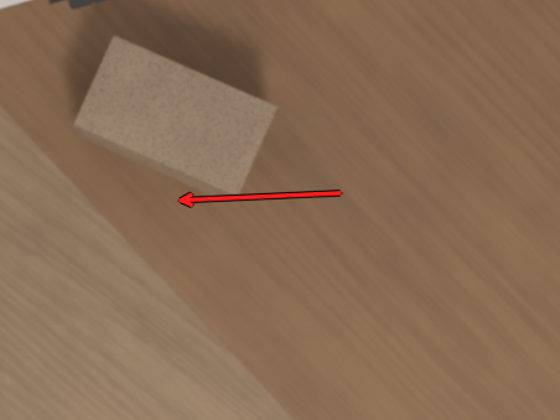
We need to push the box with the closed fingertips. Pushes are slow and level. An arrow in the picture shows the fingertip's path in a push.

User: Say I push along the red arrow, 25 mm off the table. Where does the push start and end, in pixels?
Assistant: From [339, 193] to [181, 200]

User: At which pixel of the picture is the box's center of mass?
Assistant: [174, 122]

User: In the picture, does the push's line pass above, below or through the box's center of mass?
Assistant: Below it

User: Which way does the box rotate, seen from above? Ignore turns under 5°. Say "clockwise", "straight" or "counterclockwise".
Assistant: clockwise
